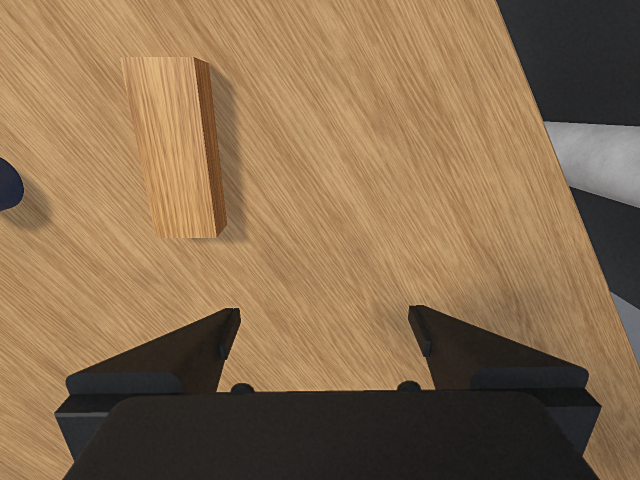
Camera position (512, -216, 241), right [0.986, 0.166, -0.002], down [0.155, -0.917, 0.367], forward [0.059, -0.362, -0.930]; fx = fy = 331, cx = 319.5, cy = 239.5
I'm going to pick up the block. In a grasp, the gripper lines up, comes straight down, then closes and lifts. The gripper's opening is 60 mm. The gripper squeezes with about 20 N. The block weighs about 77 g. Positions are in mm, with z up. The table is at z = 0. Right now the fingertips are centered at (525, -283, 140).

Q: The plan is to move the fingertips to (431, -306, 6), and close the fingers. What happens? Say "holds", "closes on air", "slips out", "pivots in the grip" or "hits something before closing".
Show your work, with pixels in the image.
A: Open fingertips: (152, 218) and (232, 217)
Their height above the table: 6 mm
Way in: clear.
The fingers overlap it by 21 mm from their tips.
Width at the pads: 41 mm
Once gripped, the pads press on it head-on.
Weight: about 77 g
Center of mass: (181, 153), 48 mm horizontally from the middle of where it's gripped
The pads can hold that.
Answer: holds
